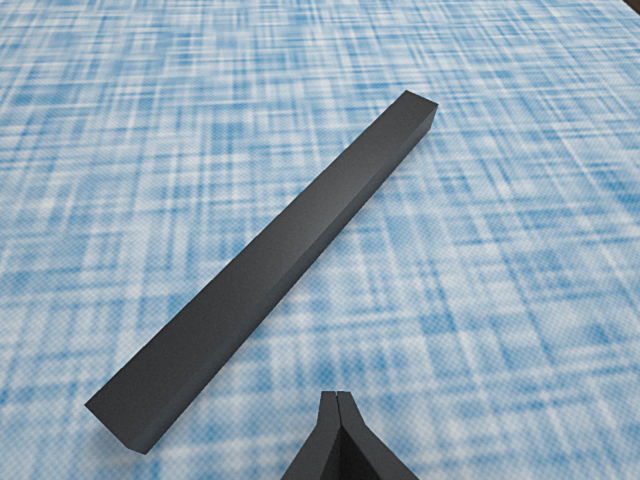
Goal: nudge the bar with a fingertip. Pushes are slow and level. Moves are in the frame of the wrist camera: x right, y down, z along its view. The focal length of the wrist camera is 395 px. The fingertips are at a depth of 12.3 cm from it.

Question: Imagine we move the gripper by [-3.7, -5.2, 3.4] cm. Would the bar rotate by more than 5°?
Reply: Yes.

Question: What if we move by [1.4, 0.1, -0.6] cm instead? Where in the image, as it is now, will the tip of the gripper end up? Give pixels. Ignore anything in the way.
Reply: [383, 435]

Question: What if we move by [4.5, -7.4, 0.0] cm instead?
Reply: [478, 183]

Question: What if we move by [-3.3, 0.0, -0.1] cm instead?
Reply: [227, 423]
